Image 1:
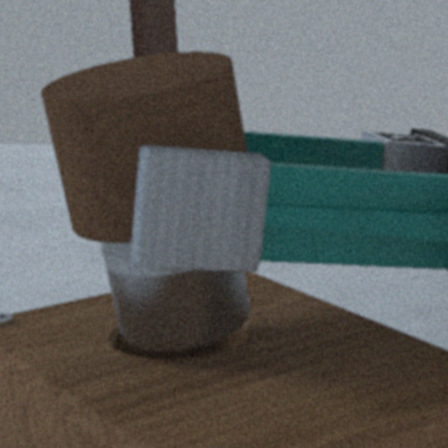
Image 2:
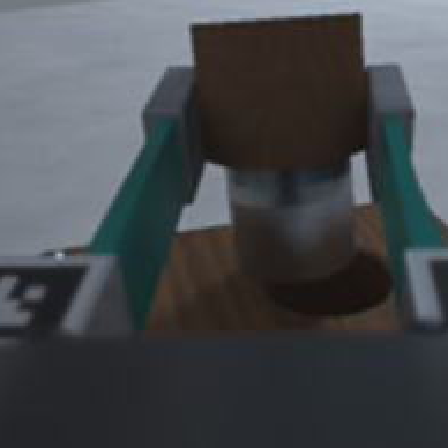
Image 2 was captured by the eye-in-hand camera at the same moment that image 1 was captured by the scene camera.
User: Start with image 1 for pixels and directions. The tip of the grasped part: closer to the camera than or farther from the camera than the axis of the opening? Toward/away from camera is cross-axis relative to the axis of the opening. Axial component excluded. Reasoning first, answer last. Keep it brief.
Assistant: Image 1: tip at (186, 322), opening at (181, 333)
Image 2: tip at (296, 257), opening at (329, 276)
Let g be the gap along the axis, d the offset away from image 1's camera, and s the offset to the right in image 1
s ≈ 1.3 mm
In image 1 it looks 2.2 mm out along the axis: 0.95 g + 0.33 d = 2.2
In image 2 it looks -7.4 mm across the axis (right is positive): 0.98 d - 0.17 s = -7.4
Solving: g = 4.9 mm, d = -7.3 mm
So: closer

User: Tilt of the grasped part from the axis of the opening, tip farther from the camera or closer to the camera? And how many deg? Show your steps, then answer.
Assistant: If it were straight, the grasped part would be seen about 71° from end-on
It's seen about 67° from end-on
Its upper end leans 71 - 67 = 4° closer to the camera, so its tip points farther from the camera
So: 4 degrees farther

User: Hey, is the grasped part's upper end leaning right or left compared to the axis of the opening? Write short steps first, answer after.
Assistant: Tip at (186, 322)
50 mm back along its center line: (141, 93)
If it were straight, that would be at (171, 86)
The difference has a component of 30.1 px left
At about 5.12 px/mm, that's 30.1 / 5.12 = 5.9 mm
Its upper end leans asin(5.9 / 50) = 7° that way, so its tip points right
So: left

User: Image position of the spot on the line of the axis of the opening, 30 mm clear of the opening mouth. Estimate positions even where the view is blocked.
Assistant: (172, 199)

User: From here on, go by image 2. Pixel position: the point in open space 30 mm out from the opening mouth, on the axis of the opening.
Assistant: (328, 154)

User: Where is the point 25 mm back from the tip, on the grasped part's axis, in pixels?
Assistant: (287, 151)

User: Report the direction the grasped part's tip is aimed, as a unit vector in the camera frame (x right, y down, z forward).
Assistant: [0.07, 0.97, 0.21]

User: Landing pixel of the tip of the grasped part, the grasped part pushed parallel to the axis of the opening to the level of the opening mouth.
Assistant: (297, 276)

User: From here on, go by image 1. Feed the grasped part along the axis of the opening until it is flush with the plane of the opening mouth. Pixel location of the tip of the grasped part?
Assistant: (187, 344)
